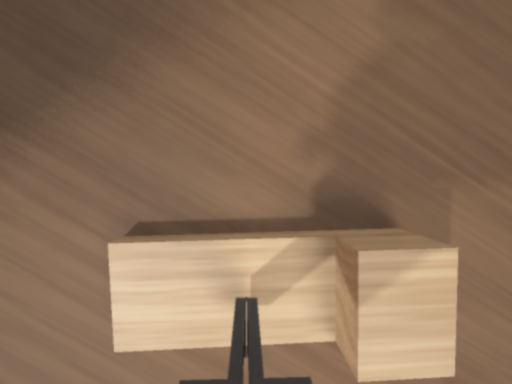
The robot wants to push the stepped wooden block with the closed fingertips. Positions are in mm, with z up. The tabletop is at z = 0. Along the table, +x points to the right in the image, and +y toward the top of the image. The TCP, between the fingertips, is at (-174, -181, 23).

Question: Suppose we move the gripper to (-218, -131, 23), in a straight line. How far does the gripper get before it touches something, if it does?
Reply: All the way

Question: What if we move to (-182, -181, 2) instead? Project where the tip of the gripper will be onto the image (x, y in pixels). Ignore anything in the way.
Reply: (232, 290)

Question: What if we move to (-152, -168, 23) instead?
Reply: (292, 286)

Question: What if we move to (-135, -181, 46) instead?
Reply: (348, 346)

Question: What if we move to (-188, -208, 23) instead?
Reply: (215, 369)
